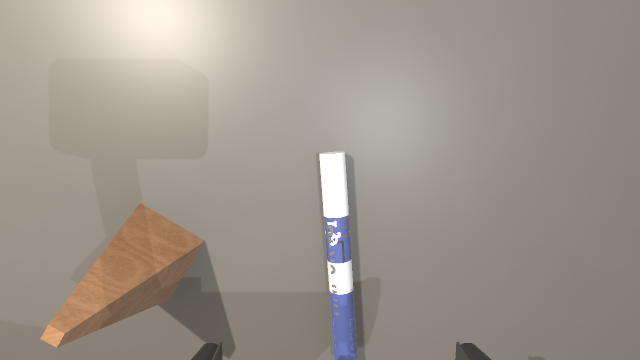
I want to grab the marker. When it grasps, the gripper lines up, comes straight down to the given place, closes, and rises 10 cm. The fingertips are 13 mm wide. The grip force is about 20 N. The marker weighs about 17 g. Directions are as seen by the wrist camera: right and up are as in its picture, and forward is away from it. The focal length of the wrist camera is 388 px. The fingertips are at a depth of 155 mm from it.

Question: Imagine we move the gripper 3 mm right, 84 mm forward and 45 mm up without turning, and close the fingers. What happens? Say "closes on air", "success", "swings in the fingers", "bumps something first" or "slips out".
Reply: closes on air
